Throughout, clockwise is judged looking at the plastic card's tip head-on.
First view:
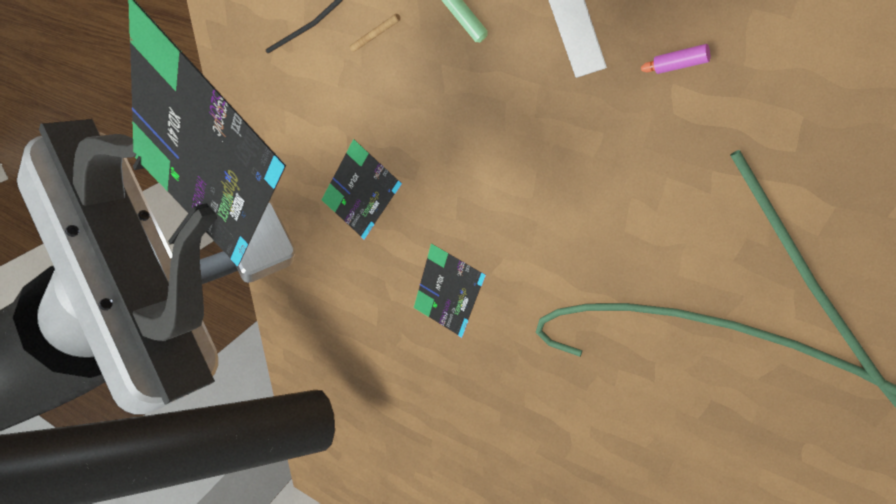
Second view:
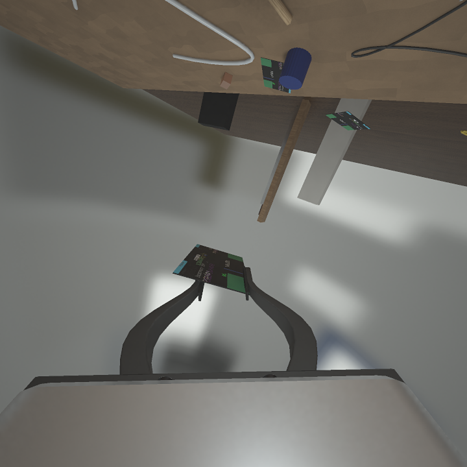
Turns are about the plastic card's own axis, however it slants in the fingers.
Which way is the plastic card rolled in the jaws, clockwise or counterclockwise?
counterclockwise
